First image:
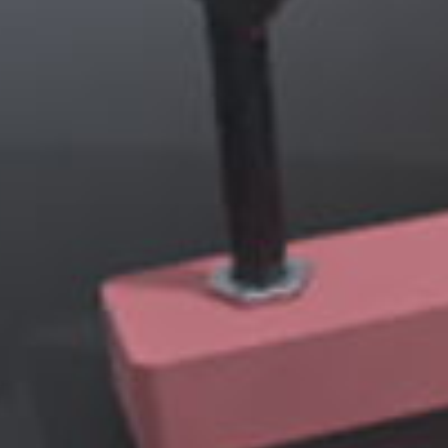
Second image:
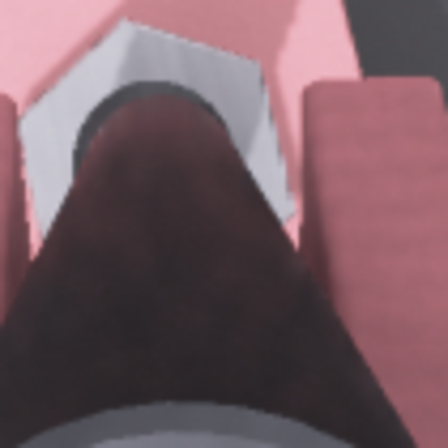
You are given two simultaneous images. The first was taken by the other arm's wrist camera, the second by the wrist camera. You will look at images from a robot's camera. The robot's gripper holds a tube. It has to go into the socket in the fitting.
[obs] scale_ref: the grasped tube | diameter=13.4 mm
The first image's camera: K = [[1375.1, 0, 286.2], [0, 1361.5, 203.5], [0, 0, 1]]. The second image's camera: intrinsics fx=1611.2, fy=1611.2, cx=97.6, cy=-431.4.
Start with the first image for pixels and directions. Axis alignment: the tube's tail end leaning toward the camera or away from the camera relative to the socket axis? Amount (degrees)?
0°
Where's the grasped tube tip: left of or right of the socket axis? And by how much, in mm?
0.3 mm right
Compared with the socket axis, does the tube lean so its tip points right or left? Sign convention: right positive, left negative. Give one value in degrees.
0
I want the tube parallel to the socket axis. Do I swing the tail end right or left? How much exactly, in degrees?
0°
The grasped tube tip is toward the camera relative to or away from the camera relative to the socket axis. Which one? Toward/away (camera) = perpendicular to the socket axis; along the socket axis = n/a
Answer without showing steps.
Away
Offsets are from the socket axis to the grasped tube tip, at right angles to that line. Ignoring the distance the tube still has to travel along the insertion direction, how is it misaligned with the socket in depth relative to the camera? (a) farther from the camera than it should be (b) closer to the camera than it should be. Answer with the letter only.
a
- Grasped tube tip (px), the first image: (258, 258)
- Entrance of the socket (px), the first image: (258, 272)
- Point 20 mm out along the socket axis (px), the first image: (251, 195)
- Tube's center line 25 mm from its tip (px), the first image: (249, 161)
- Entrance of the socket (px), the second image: (154, 167)
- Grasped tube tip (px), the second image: (162, 174)
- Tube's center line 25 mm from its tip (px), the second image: (163, 207)
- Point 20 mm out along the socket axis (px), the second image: (156, 190)
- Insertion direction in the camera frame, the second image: [0.03, 0.27, 0.96]
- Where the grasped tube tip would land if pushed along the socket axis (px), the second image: (161, 170)
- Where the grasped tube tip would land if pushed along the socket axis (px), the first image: (260, 271)
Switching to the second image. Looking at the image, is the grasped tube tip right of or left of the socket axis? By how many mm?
0.6 mm right
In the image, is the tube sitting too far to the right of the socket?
Yes
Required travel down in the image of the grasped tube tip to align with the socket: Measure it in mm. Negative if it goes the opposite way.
-0.3
